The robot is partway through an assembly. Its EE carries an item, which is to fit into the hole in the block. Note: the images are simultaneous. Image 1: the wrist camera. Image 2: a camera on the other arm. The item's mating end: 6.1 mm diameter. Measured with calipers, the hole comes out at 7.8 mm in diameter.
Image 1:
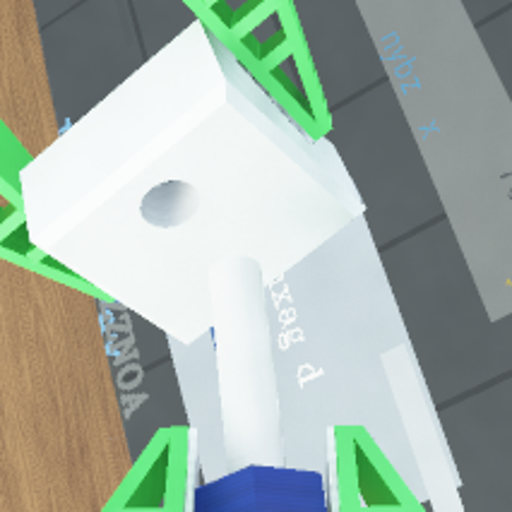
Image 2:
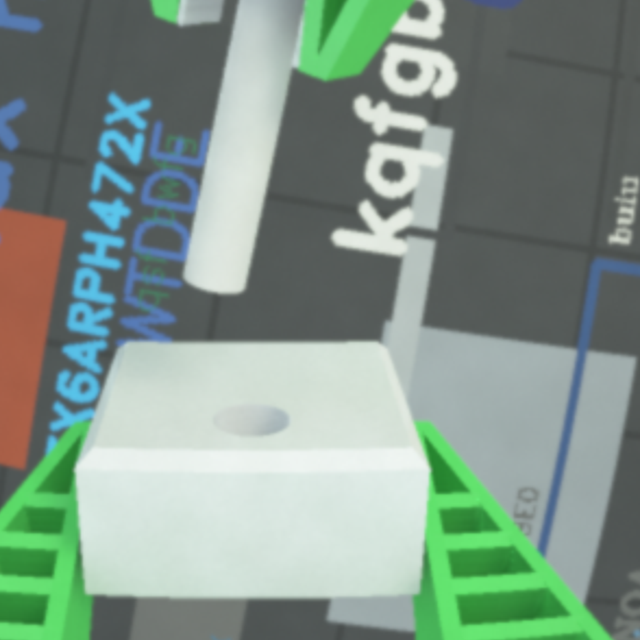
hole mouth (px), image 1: x=170, y=204
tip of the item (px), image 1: x=235, y=271
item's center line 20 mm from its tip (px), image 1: x=251, y=416
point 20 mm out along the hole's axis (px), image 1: x=205, y=316
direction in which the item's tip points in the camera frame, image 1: [-0.08, -0.68, 0.72]
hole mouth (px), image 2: x=251, y=419
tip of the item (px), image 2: x=213, y=281
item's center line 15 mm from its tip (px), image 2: x=244, y=134
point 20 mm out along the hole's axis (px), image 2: x=251, y=225
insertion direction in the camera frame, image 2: [0.00, 0.99, 0.15]
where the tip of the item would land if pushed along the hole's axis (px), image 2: x=215, y=405
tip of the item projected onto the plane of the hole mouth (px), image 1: x=209, y=200
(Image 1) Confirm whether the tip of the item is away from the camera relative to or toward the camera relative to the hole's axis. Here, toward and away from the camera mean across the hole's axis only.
away
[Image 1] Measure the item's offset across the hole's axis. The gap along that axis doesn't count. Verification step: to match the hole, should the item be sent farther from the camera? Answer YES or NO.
NO
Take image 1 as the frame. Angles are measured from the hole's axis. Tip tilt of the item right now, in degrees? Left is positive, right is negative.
-10°
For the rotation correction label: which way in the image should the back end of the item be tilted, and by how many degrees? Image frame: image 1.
Right, 10°
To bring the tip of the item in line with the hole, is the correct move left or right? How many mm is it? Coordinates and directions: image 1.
5 mm left
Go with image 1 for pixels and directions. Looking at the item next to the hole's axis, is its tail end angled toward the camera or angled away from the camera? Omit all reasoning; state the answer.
away
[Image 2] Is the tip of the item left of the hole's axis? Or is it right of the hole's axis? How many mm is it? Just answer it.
4 mm left
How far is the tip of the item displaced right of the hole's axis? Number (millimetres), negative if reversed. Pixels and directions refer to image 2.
-4
